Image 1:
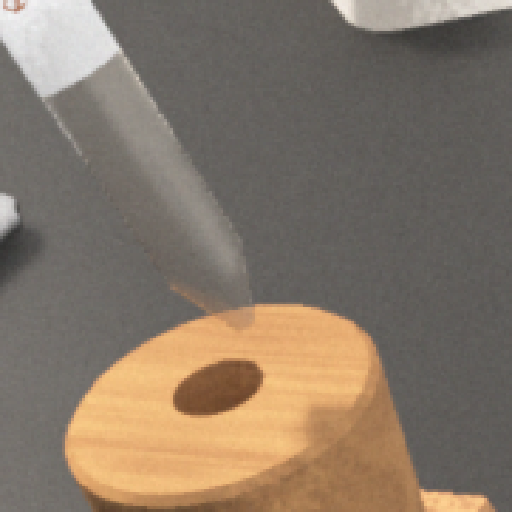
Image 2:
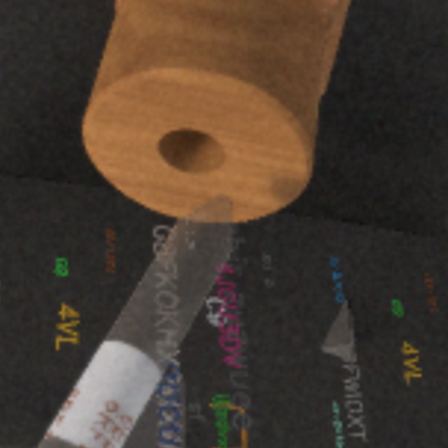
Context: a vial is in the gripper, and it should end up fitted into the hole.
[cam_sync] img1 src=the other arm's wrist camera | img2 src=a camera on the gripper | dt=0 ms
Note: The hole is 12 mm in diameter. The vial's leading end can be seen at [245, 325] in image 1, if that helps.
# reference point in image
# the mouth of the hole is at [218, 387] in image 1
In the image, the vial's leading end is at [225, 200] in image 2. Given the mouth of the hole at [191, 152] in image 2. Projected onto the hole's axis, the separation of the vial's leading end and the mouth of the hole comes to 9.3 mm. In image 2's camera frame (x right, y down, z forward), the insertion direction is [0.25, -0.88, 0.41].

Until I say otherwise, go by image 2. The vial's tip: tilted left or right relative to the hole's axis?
right

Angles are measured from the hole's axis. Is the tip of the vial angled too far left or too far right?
Too far right

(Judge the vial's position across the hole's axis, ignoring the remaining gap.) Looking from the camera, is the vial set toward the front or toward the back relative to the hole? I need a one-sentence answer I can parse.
It is set toward the front.

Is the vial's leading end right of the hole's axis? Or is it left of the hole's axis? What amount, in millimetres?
right, 7.2 mm

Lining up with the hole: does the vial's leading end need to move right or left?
left
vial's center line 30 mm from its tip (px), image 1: [99, 102]
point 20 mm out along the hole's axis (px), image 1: [162, 249]
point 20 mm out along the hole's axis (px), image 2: [171, 247]
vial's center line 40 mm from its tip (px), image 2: [110, 395]
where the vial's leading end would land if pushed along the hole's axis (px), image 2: [232, 157]
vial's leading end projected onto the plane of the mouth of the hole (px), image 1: [269, 387]
